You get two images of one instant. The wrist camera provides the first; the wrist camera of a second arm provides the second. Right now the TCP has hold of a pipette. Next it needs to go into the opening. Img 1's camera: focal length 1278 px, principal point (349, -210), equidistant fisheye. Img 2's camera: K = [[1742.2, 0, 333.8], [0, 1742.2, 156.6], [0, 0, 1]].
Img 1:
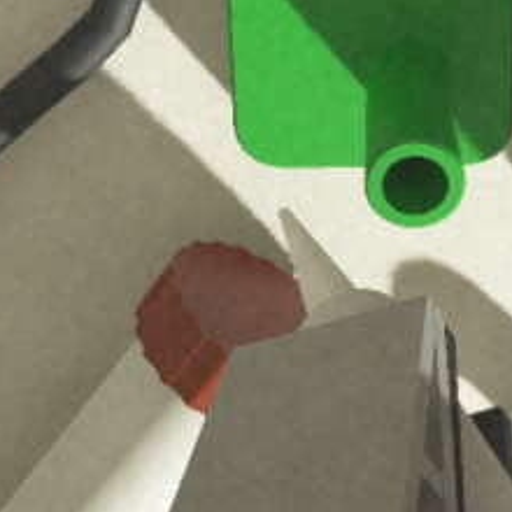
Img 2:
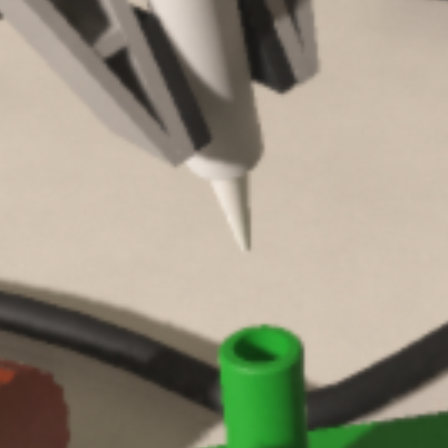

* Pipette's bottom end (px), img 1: (284, 212)
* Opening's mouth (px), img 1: (415, 185)
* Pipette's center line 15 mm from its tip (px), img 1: (336, 307)
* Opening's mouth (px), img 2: (260, 346)
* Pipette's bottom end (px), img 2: (245, 248)
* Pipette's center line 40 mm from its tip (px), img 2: (195, 16)
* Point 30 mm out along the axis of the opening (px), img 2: (245, 118)
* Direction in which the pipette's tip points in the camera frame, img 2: [0.09, 0.64, 0.76]
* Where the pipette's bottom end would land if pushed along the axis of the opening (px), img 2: (248, 291)
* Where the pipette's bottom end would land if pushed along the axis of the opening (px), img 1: (288, 182)
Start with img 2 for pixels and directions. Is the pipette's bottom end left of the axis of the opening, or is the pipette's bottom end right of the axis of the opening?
Left
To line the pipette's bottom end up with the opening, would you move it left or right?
Right
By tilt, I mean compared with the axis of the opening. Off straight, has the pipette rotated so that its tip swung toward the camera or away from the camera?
Away from the camera
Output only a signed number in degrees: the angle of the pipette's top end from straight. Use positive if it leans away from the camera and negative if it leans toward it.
-21
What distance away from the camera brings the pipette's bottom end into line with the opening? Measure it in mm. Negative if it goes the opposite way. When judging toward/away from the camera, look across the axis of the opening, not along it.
-12.2
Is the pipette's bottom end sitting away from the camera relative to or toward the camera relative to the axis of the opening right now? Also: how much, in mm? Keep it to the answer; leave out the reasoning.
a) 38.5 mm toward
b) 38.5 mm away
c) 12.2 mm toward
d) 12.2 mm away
d
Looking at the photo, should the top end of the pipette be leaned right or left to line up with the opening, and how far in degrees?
Right, 5°
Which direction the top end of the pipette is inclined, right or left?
It is inclined to the left.
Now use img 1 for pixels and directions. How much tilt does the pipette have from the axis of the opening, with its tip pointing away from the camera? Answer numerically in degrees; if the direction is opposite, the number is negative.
-7
